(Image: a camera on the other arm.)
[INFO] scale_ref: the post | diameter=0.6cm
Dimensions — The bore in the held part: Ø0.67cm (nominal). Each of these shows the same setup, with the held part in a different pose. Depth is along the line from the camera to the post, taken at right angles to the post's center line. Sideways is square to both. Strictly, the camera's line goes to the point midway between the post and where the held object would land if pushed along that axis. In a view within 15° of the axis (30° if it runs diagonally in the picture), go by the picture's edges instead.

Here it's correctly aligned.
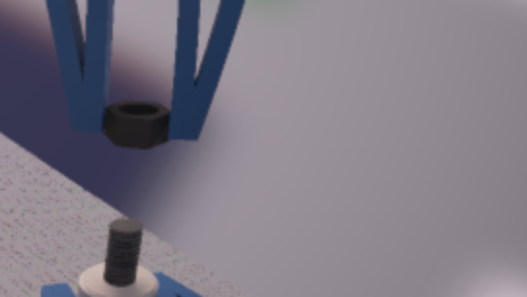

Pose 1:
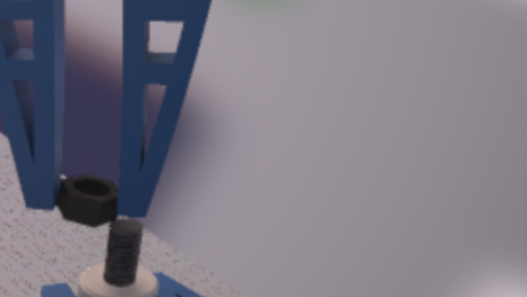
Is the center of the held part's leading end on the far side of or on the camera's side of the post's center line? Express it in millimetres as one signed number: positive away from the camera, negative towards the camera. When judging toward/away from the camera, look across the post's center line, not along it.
1.6

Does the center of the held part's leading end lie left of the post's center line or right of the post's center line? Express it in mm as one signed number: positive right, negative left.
-7.3

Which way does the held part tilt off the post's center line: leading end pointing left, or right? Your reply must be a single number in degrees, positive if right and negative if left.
-8

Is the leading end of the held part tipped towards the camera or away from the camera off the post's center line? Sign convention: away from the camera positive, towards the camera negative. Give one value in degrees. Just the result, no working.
0
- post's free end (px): [126, 224]

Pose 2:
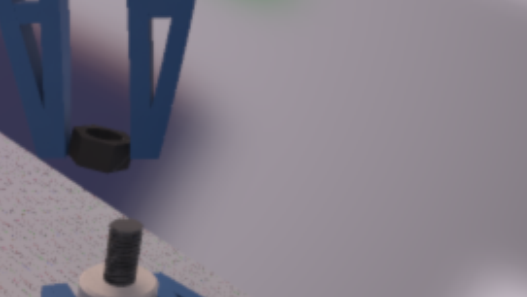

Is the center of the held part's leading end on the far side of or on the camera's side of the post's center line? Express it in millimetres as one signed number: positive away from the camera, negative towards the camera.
3.8

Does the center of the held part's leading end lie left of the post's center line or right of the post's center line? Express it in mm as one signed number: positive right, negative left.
-6.2

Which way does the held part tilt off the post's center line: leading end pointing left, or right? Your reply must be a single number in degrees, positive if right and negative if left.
-9

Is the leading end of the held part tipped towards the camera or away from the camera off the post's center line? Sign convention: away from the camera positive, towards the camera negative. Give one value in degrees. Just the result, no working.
-4
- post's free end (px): [126, 224]

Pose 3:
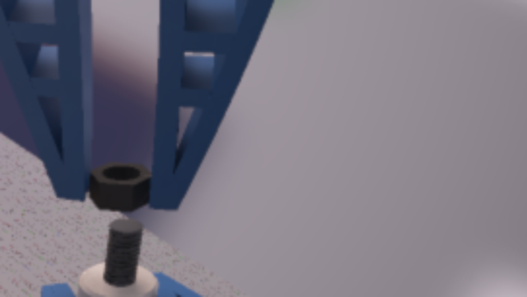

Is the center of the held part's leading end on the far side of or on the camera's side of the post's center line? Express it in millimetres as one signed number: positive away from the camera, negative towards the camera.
0.9

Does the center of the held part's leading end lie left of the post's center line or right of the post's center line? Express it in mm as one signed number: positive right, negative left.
-1.7

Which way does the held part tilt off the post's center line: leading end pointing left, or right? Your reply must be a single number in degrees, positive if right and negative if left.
2

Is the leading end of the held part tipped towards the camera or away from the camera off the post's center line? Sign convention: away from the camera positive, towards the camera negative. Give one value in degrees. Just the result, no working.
0
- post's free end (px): [126, 224]

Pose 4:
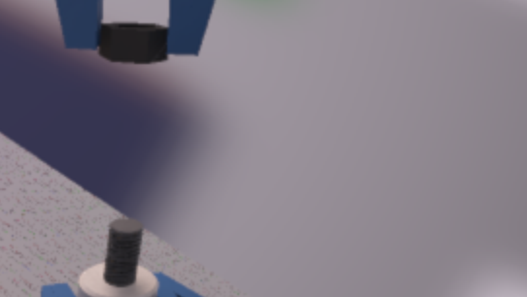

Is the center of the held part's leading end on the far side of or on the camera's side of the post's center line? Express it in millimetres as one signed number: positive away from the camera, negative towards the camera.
-3.5

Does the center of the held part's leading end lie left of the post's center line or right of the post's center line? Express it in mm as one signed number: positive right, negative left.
-1.5

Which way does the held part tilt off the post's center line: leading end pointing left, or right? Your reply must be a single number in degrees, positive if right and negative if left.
-1

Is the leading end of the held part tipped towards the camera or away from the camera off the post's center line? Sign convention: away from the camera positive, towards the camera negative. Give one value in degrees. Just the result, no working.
-4
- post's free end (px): [126, 224]
